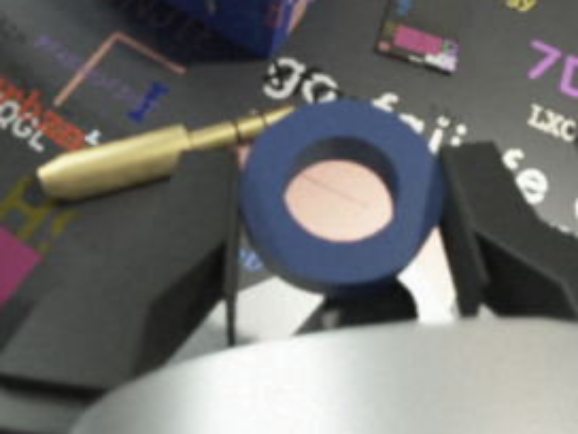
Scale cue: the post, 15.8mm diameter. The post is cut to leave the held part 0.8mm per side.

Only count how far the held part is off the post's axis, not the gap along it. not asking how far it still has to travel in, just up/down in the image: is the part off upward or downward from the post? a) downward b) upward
b
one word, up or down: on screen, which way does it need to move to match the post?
down
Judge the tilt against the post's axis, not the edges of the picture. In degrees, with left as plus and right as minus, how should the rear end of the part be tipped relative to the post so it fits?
-7°
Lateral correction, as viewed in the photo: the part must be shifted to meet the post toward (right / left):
Right
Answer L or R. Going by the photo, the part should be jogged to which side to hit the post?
R
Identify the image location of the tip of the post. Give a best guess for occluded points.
(372, 314)
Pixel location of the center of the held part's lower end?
(337, 208)
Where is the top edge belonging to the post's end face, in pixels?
(369, 268)
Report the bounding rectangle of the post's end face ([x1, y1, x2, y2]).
[322, 269, 420, 360]
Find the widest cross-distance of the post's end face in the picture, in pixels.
98 px
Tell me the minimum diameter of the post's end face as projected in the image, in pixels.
91 px
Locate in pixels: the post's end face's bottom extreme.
(375, 360)
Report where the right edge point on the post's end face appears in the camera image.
(420, 312)
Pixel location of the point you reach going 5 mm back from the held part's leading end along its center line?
(339, 197)
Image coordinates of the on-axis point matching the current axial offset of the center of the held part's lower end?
(378, 309)
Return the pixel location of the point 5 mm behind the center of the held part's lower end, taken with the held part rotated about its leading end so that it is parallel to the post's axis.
(343, 197)
